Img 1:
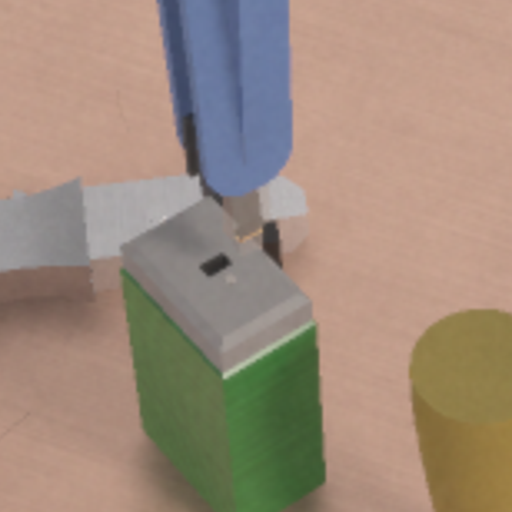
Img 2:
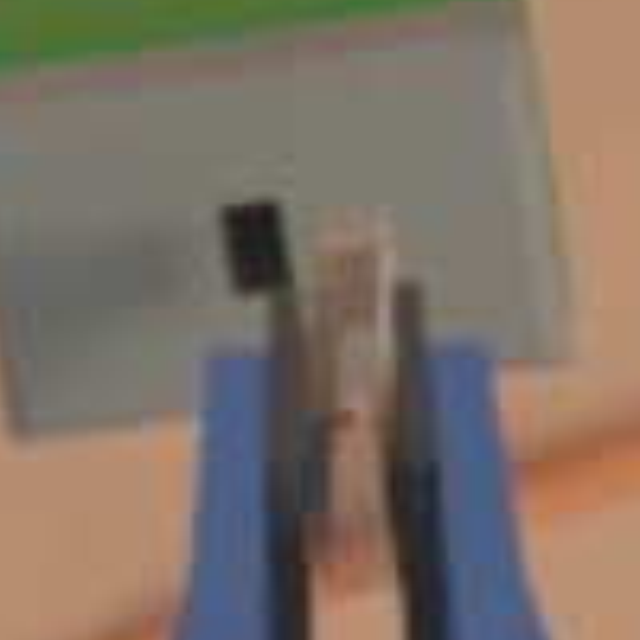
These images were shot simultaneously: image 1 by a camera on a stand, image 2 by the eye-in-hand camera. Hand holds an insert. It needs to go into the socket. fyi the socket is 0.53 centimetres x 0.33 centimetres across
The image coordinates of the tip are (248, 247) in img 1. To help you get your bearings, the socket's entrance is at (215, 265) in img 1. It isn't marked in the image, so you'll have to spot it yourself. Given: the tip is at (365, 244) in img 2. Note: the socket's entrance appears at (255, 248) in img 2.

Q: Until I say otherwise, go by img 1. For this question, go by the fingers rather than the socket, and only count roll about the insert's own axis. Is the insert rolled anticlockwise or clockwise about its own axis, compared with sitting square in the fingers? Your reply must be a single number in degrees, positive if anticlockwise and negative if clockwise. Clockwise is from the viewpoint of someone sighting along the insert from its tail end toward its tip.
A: 6
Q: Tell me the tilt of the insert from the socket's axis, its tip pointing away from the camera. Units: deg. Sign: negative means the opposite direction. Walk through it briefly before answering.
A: Tip at (248, 247)
10 mm back along its center line: (246, 209)
If it were straight, that would be at (245, 212)
The difference has a component of 2.8 px further from the camera
At about 4.21 px/mm, that's 2.8 / 4.21 = 0.7 mm
Its tail end leans asin(0.7 / 10) = 4° that way, so its tip points nearer to the camera
Answer: -4
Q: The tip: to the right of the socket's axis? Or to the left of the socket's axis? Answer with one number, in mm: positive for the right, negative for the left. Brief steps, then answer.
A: Tip at (248, 247), socket at (215, 265)
Gap along the axis ≈ 8.5 mm
Pushed straight in, it lands at (250, 277)
Its miss has a component of 33.7 px to the right
Scale that way ≈ 5.48 px/mm
Offset = 33.7 / 5.48 = 6.1 mm
Answer: 6.1
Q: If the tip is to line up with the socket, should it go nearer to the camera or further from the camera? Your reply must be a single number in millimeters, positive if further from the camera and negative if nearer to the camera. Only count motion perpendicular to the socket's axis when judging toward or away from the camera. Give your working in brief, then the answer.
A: Img 1: tip at (248, 247), socket at (215, 265)
Img 2: tip at (365, 244), socket at (255, 248)
Let g be the gap along the axis, d the offset away from img 1's camera, and s the offset to the right in img 1
s ≈ 6.2 mm
In img 1 it looks 2.5 mm out along the axis: 0.64 g + 0.77 d - 0.01 s = 2.5
In img 2 it looks 5.7 mm across the axis (right is positive): -0.94 d + 0.33 s = 5.7
Solving: g = 8.7 mm, d = -3.9 mm
Answer: 3.9
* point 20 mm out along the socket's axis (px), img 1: (208, 194)
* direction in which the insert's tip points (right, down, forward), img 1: [-0.07, 0.72, 0.69]
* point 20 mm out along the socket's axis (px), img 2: (249, 431)
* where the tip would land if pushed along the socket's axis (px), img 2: (361, 175)
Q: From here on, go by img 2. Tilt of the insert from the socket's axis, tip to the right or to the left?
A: right
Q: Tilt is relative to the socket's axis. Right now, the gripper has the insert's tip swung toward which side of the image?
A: Right
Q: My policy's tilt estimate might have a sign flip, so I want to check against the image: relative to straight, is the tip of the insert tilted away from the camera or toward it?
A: The tip is tilted away from the camera.
